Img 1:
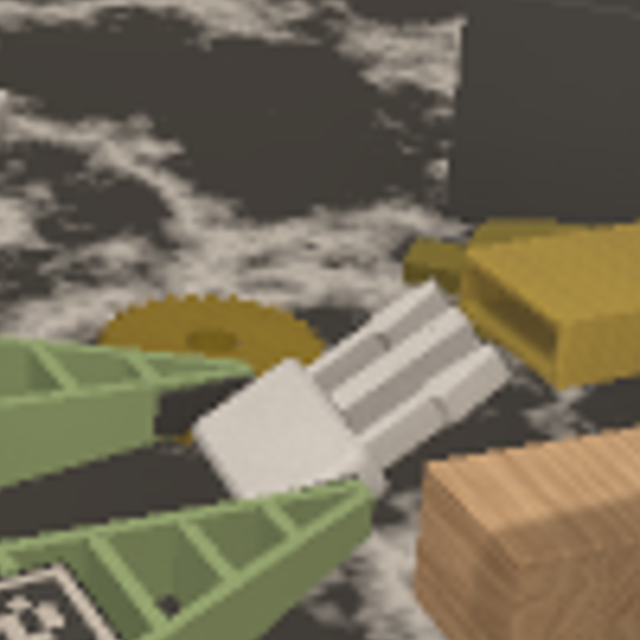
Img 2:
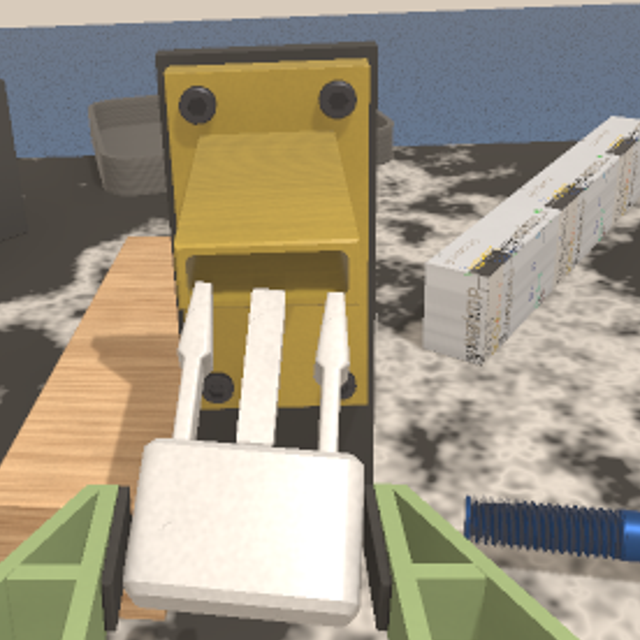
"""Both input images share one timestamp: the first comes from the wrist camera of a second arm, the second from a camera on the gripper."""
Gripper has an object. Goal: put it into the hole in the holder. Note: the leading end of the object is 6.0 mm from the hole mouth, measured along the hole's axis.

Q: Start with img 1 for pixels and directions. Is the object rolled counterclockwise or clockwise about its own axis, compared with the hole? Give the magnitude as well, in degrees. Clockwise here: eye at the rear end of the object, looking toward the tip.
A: clockwise, 4 deg
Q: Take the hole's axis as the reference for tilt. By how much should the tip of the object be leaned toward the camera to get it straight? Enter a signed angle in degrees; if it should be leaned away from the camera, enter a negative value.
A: -24°
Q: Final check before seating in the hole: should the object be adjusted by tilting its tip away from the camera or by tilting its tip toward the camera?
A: It should be adjusted by tilting its tip 24° away from the camera.
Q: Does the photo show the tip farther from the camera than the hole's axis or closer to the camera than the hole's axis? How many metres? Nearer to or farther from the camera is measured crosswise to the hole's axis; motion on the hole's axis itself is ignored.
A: closer, 0.0001 m
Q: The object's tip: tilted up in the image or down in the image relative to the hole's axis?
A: up
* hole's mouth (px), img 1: [508, 318]
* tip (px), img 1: [470, 327]
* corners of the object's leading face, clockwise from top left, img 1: [430, 278], [495, 349], [512, 378], [446, 307]
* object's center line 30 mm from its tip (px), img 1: [276, 465]
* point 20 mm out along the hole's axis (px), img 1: [373, 342]
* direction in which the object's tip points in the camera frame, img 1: [0.81, -0.57, 0.11]
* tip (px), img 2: [269, 298]
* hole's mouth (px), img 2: [267, 276]
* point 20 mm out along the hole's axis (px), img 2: [267, 355]
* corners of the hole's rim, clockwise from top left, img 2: [184, 255], [348, 250], [348, 296], [188, 301]
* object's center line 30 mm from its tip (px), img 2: [245, 547]
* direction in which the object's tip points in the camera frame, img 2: [0.10, -0.84, 0.53]
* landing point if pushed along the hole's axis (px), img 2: [269, 277]
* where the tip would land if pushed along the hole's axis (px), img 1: [509, 320]
